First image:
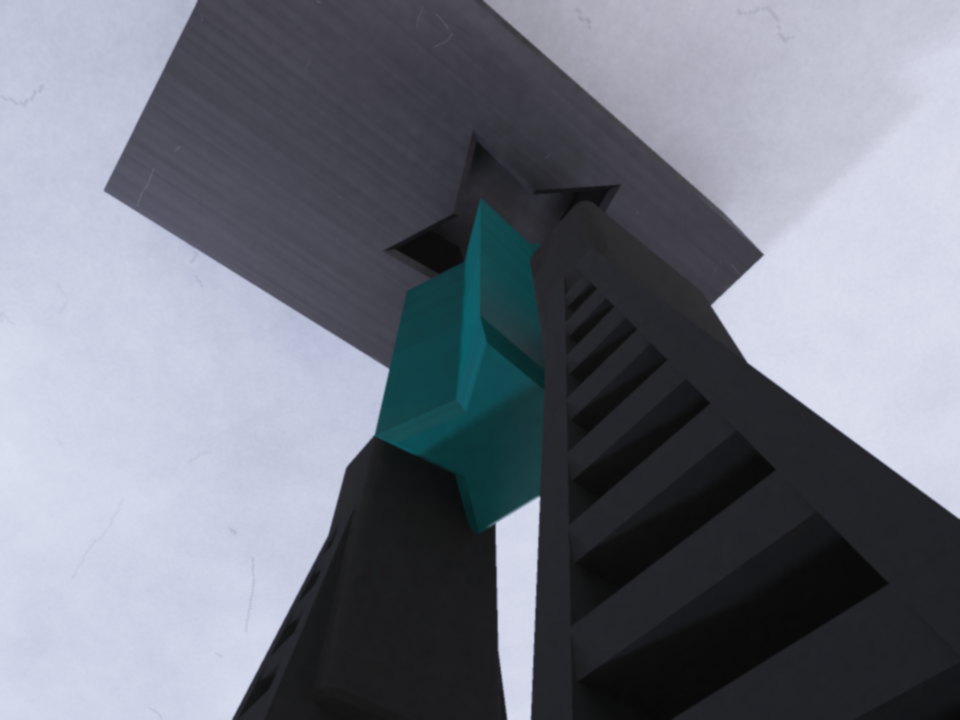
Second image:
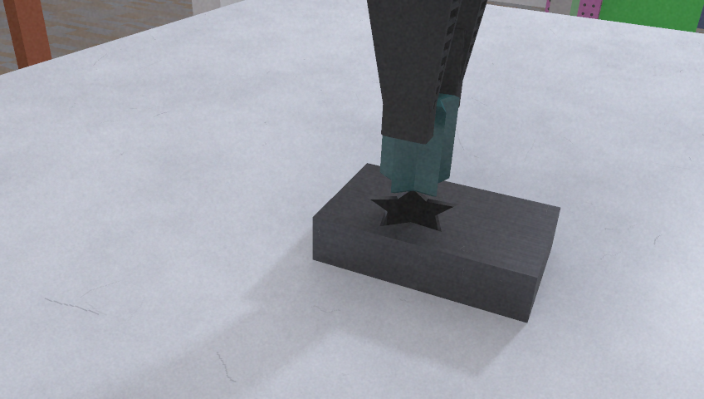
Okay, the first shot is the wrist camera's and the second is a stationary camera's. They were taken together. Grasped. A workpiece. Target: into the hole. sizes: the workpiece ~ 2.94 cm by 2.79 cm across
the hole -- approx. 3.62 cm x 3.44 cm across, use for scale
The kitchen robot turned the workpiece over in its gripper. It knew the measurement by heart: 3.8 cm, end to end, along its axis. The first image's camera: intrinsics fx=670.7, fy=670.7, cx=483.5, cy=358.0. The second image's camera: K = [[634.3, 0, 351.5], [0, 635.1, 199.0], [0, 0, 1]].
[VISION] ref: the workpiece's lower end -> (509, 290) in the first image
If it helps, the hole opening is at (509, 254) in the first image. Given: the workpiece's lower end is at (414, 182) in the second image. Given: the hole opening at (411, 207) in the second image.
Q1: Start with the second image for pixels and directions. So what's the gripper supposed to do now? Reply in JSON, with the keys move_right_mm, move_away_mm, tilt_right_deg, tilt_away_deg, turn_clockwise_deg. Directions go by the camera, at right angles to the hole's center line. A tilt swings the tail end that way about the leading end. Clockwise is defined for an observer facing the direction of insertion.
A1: {"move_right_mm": 0.0, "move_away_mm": -1.2, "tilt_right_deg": 0, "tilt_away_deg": 0, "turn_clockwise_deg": 0}
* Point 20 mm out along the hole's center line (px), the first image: (514, 309)
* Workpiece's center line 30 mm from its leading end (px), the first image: (517, 404)
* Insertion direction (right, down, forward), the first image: [-0.01, -0.51, 0.86]
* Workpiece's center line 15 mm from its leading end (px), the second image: (417, 149)
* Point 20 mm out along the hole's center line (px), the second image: (415, 165)
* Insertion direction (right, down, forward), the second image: [-0.04, 0.87, 0.49]
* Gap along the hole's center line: 11.4 mm
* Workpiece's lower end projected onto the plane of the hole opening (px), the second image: (411, 206)
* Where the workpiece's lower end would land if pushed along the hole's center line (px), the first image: (506, 261)

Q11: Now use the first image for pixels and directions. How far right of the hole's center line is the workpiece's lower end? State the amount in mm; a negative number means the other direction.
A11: -0.6
